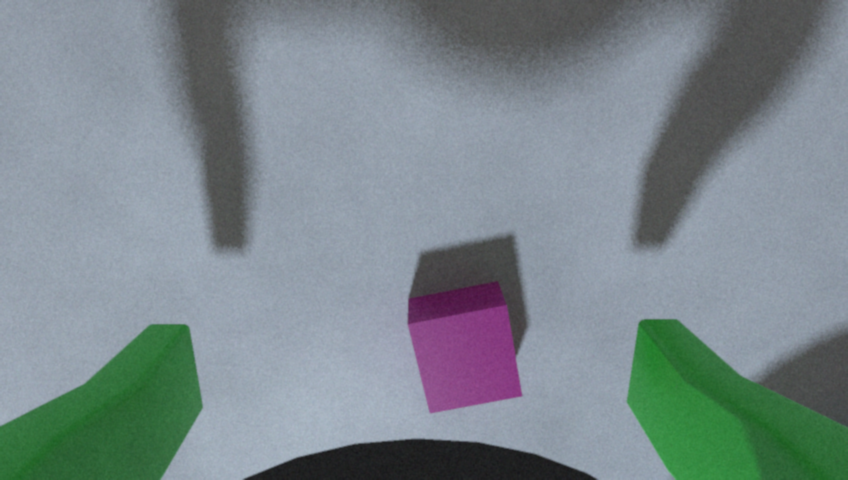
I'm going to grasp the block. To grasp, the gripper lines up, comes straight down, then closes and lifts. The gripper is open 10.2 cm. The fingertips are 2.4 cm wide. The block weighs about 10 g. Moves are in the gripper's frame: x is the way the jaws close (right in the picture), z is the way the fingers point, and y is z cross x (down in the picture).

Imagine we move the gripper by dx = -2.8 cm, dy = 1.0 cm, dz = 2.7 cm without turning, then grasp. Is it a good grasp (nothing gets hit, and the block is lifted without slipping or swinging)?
No
